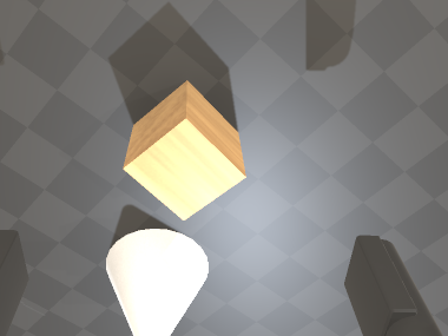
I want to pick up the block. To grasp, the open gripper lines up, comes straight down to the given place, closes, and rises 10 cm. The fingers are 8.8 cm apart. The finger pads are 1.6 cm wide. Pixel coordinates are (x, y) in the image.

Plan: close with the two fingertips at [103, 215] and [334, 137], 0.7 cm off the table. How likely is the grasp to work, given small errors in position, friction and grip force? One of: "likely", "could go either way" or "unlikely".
could go either way
